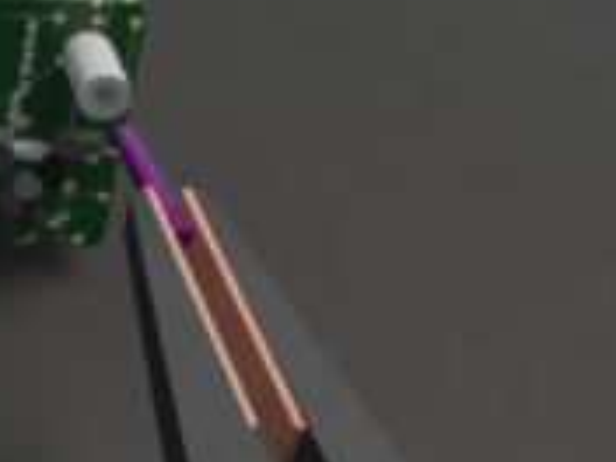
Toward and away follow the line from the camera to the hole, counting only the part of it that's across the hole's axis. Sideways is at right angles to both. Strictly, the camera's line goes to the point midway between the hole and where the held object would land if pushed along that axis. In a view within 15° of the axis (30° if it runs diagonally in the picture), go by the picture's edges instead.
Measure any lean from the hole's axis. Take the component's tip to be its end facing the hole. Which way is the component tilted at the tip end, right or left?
Left
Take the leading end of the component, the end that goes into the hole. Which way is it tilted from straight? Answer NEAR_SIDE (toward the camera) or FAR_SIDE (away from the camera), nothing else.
FAR_SIDE
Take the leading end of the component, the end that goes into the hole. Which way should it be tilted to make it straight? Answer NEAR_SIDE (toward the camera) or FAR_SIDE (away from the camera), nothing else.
NEAR_SIDE
